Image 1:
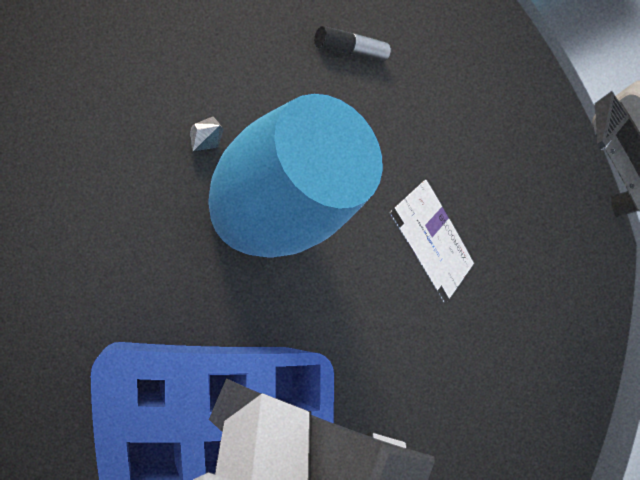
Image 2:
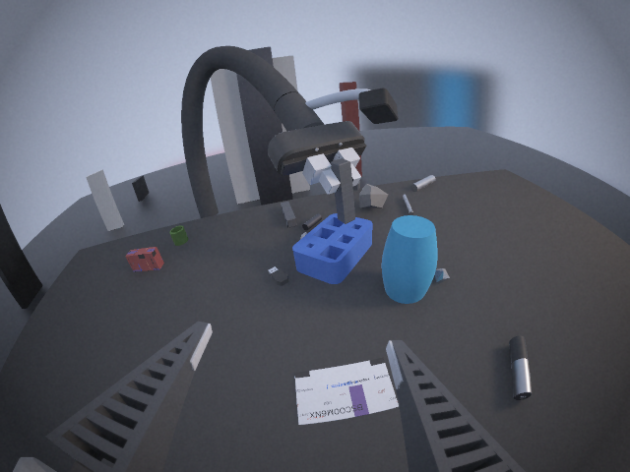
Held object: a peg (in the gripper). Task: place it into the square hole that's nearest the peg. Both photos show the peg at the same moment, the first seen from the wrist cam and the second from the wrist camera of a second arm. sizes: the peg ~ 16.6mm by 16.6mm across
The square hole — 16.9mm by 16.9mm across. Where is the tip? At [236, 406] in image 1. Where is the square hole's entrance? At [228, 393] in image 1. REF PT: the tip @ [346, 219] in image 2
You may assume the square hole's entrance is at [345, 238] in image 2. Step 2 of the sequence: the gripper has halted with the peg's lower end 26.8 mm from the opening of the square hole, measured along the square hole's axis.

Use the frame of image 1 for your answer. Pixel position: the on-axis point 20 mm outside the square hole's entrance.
[242, 404]

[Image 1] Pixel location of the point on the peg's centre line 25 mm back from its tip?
[265, 424]

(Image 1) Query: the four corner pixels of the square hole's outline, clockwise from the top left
[209, 375], [247, 374], [247, 410], [210, 412]

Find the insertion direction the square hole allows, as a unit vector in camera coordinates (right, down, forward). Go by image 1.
[-0.49, 0.18, 0.85]

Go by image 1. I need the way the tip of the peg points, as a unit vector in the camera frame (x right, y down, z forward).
[-0.56, 0.18, 0.81]

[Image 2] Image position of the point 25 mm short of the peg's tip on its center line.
[344, 203]

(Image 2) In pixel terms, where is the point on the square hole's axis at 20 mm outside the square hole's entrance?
[344, 225]

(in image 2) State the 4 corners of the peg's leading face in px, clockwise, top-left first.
[339, 219], [347, 215], [354, 220], [345, 224]

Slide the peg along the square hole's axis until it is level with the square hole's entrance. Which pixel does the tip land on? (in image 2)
[347, 237]

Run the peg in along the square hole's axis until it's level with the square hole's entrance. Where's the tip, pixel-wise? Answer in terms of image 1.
[219, 391]

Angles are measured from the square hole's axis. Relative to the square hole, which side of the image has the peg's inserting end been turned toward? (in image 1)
Left

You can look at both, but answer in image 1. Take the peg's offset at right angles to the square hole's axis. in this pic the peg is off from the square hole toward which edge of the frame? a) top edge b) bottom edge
a

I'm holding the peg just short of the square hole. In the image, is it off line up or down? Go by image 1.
up

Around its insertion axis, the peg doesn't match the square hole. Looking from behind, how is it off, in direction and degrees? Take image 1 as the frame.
Clockwise by 25°

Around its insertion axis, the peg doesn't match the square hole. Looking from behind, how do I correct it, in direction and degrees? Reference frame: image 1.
Counter-clockwise by 25°

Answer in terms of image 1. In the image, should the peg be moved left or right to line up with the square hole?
Right

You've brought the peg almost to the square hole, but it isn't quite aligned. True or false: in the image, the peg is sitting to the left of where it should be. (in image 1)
True

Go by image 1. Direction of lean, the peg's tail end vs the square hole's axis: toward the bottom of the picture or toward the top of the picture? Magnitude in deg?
0°
